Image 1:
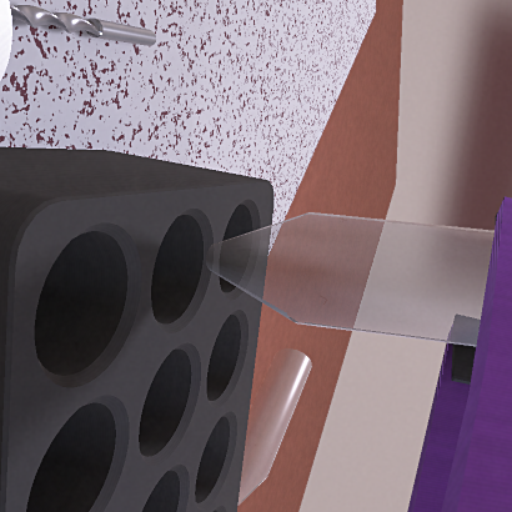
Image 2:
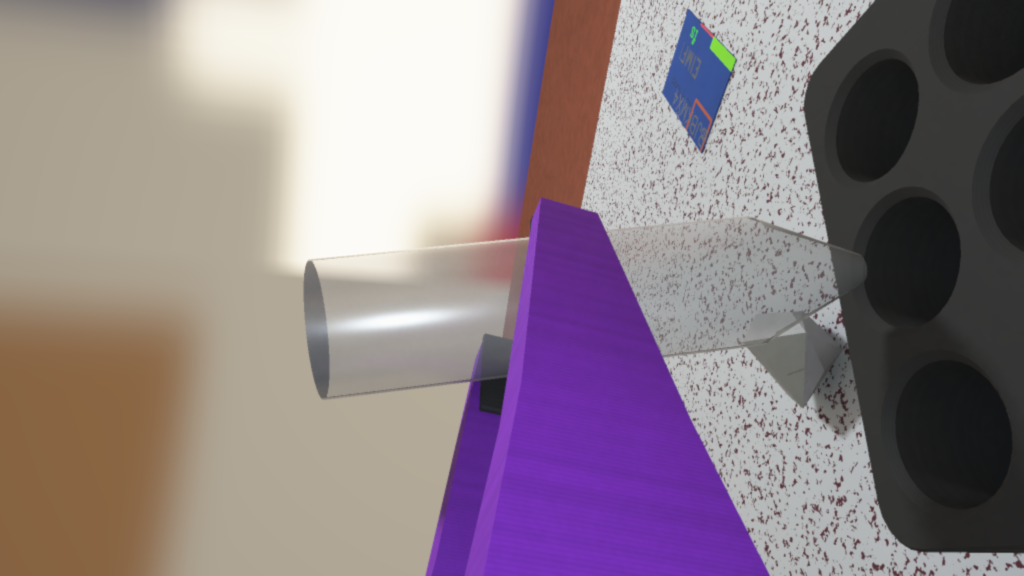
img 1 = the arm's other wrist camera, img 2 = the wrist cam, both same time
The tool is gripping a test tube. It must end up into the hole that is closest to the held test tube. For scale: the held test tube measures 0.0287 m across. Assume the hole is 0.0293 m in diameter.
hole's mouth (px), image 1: (185, 270)
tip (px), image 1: (214, 257)
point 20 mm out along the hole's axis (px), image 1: (261, 284)
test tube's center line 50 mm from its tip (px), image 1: (398, 278)
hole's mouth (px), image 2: (899, 261)
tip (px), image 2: (856, 269)
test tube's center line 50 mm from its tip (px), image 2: (644, 292)
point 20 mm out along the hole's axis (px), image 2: (817, 254)
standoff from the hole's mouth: 7.1 mm
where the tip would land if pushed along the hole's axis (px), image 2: (884, 271)
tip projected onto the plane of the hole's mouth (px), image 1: (186, 252)
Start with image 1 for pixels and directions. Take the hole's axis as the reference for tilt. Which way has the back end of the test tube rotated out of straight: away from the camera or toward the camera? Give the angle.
Toward the camera, 10°
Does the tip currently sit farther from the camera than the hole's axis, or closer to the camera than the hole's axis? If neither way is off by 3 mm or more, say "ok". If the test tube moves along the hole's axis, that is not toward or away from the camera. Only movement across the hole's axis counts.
ok
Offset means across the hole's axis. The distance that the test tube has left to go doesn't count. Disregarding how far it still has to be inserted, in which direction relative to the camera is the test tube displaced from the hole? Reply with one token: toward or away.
toward
